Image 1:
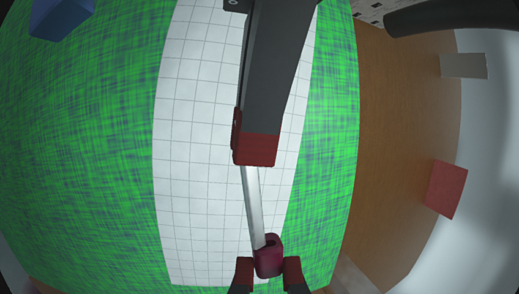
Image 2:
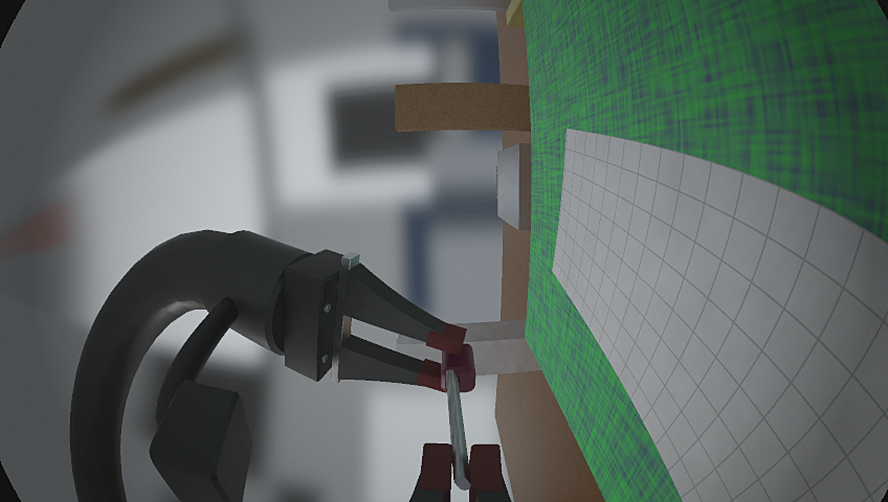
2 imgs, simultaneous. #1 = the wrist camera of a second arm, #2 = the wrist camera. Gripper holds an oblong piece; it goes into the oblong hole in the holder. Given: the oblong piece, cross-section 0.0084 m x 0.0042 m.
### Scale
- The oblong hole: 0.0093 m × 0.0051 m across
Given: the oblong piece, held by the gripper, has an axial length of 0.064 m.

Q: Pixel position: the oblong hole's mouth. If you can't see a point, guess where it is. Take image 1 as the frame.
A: (267, 243)

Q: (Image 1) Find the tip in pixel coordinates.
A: (258, 245)

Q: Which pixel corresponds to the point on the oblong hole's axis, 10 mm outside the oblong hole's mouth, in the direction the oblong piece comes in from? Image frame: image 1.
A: (267, 230)

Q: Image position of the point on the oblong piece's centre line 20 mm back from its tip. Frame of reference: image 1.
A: (254, 215)

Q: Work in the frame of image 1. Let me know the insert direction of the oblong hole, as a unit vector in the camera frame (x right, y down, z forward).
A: [0.04, 0.96, 0.28]

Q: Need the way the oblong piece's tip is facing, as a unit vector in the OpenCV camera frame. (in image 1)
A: [0.08, 0.97, 0.24]

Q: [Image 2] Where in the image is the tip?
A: (451, 376)

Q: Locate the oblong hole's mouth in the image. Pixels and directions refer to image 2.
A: (454, 382)

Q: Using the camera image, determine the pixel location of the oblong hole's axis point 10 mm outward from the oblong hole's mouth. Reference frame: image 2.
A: (454, 395)

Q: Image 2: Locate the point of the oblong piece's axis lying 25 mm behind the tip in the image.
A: (455, 409)

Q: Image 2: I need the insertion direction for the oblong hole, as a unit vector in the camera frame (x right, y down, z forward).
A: [0.00, -0.25, 0.97]

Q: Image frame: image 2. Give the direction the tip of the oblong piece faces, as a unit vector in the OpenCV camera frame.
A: [-0.05, -0.22, 0.97]

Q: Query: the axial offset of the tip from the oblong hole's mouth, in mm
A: 1.3 mm

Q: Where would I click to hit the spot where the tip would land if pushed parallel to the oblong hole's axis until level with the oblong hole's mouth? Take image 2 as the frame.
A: (451, 374)

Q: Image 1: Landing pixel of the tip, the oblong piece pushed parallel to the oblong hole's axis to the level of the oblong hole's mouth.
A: (258, 247)

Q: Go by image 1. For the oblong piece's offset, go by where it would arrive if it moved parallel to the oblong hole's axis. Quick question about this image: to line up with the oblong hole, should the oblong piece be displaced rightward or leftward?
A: It should be displaced rightward.

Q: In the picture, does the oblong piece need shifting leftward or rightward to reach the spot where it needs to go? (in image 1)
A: It needs shifting rightward.

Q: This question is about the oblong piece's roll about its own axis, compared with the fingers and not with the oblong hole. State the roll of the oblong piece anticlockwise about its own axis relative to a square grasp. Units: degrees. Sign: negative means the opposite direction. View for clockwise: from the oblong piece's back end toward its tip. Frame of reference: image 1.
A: 25

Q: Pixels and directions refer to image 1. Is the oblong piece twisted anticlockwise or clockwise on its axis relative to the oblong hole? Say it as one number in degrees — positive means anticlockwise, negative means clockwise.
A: 25

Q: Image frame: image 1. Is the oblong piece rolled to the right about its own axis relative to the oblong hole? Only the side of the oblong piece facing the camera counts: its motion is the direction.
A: Yes

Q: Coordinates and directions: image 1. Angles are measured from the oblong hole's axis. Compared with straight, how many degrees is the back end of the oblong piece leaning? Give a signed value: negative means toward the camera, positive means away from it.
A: +2°

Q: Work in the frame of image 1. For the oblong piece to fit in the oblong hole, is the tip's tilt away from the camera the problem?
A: No

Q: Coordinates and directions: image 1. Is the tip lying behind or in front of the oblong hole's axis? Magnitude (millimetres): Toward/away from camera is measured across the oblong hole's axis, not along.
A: In front, 2.2 mm

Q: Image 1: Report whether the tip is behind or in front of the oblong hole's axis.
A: In front

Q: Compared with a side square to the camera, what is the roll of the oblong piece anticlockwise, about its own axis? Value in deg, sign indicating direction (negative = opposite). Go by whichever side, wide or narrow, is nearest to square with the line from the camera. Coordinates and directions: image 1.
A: 31

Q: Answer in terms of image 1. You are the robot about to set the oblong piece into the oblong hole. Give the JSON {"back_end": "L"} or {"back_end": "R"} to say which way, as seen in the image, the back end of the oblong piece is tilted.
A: {"back_end": "L"}

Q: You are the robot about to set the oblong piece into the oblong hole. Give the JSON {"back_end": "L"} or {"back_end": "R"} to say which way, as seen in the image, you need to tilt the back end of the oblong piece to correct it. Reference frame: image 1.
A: {"back_end": "R"}

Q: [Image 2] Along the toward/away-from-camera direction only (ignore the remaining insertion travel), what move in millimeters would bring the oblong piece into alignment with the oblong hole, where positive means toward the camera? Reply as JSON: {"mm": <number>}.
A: {"mm": -5.2}
